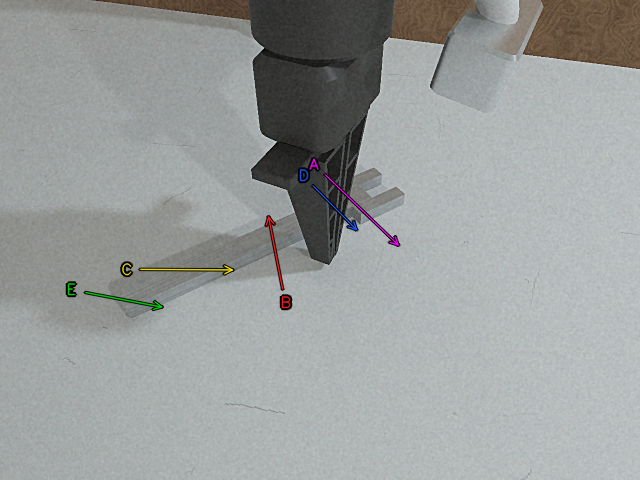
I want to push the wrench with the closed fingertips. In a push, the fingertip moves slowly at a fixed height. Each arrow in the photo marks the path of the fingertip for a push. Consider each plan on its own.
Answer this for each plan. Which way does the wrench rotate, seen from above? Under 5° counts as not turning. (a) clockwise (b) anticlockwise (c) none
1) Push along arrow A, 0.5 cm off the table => a
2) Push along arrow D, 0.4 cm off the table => a
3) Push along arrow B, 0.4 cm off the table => a
